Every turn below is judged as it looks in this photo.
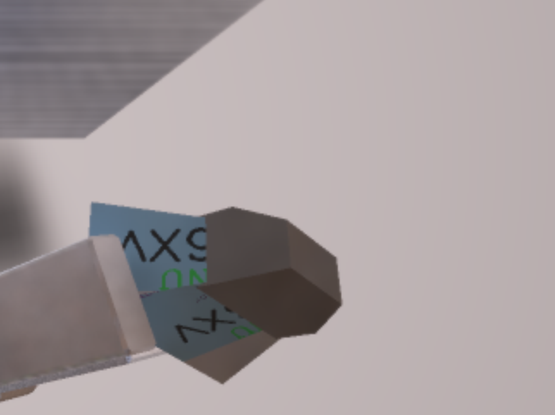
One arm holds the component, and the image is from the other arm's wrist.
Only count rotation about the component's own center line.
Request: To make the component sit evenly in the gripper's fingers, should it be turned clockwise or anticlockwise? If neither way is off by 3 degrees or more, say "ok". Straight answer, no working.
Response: anticlockwise
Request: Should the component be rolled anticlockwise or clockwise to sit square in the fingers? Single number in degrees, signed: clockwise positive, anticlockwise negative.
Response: -29
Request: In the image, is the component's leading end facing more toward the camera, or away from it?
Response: toward
